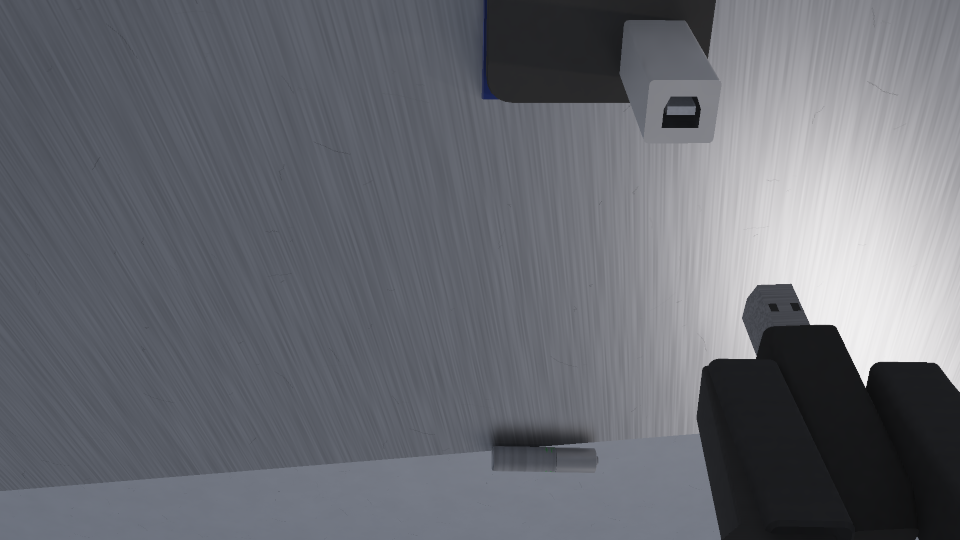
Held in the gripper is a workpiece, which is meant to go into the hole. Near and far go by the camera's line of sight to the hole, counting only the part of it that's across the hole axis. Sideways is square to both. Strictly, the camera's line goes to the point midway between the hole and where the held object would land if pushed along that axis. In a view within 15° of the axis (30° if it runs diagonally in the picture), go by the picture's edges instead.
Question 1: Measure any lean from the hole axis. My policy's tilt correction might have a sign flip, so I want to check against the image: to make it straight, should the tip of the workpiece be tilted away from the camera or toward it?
The tip should be tilted away from the camera.

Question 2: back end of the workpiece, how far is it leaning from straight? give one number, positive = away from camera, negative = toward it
+8°

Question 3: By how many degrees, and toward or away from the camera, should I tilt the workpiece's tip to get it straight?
8 degrees, away from the camera.
